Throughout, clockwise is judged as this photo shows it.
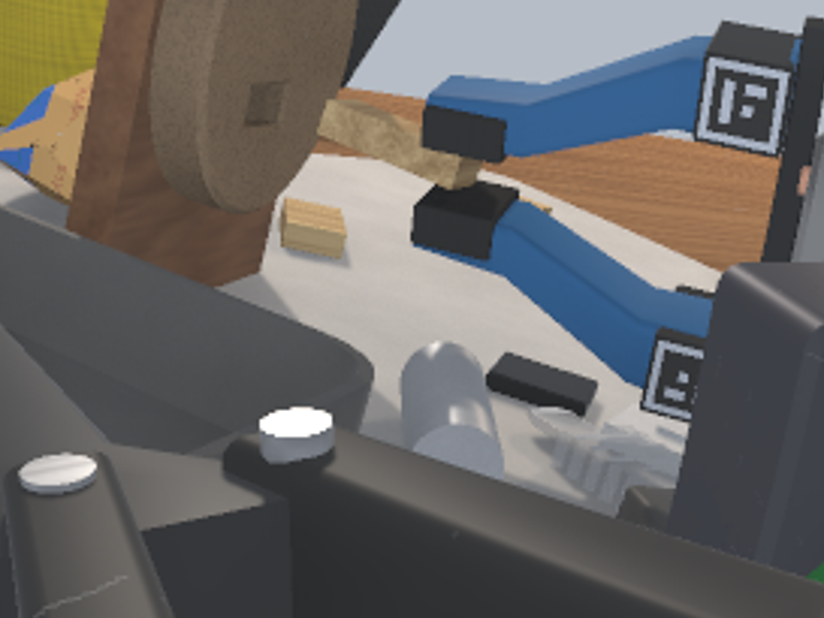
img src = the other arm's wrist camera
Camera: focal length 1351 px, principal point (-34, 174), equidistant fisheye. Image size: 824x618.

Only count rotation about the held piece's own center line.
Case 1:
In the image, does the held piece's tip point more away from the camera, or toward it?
away

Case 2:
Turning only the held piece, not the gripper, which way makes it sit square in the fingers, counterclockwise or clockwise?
counterclockwise
